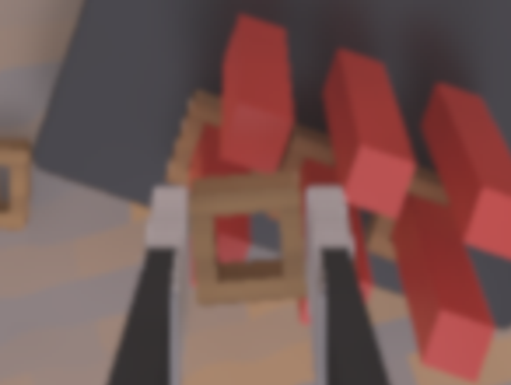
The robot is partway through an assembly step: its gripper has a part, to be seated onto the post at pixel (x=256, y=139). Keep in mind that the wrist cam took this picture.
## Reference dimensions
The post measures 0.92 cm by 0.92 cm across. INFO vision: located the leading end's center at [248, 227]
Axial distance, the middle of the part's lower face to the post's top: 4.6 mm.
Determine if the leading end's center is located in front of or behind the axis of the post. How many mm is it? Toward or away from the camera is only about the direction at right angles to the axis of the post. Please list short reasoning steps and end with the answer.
Leading end at [248, 227], post at [256, 139]
Gap along the axis ≈ 4.6 mm
Pushed straight on, it lands at [248, 212]
Its miss has a component of 72.1 px away from the viewer
Scale that way ≈ 6.33 px/mm
Offset = 72.1 / 6.33 = 11.4 mm
Final answer: Behind, 11.4 mm
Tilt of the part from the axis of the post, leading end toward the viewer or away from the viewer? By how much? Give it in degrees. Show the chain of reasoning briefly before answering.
If it were straight, the part would be seen about 28° from end-on
It's seen about 28° from end-on
Its back end leans 28 - 28 = 0°
Final answer: 0°
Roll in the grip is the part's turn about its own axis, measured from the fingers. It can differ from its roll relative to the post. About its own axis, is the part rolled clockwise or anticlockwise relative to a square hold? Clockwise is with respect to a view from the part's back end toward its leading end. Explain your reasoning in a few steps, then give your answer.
Across its leading end, its midline runs from [194, 231] to [302, 223]
Square in the fingers, that would run from [194, 227] to [302, 227]
So it's rolled about 4° anticlockwise
Final answer: Anticlockwise
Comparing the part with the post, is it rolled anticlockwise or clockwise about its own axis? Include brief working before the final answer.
Across its leading end, its midline runs from [194, 231] to [302, 223]
Matched to the post, that would run from [197, 209] to [299, 245]
So it's rolled about 24° anticlockwise
Final answer: Anticlockwise
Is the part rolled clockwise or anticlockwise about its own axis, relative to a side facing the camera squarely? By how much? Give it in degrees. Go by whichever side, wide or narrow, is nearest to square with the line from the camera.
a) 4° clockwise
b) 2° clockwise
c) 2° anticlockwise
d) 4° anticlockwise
d
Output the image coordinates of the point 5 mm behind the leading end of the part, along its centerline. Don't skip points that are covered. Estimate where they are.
[248, 245]
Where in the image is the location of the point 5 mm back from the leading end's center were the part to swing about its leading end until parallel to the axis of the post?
[248, 245]
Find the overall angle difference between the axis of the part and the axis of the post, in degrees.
0°
